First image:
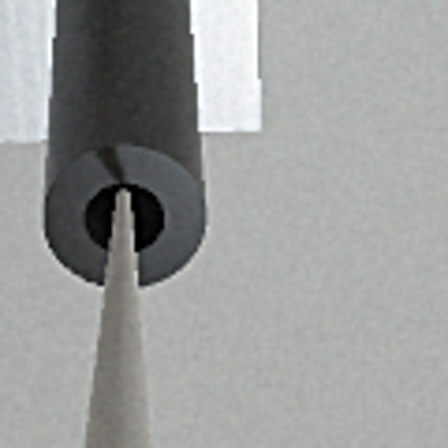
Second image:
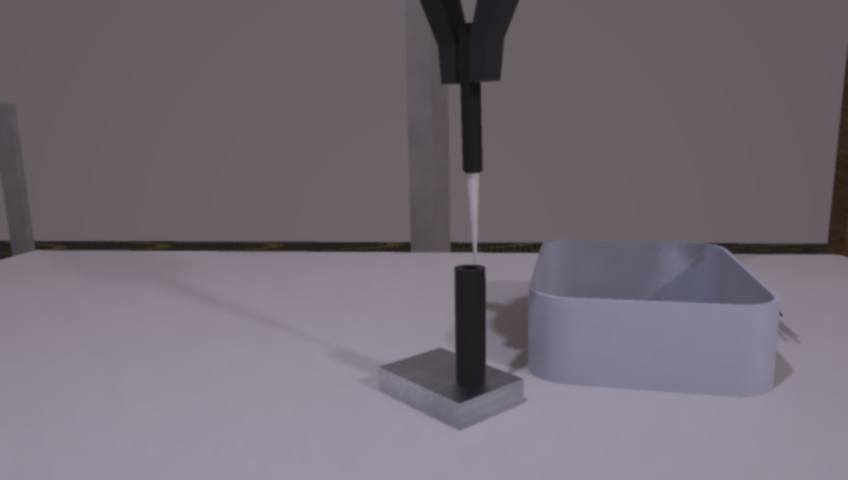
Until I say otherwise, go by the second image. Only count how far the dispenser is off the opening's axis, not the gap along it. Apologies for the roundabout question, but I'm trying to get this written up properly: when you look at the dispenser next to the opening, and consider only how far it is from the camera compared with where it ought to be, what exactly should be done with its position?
Move it closer to the camera

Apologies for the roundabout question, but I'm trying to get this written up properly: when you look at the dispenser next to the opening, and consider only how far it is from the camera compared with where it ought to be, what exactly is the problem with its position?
It's too far from the camera

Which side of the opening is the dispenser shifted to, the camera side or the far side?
The far side, 2.1 mm.

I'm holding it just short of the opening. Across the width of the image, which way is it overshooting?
To the right.
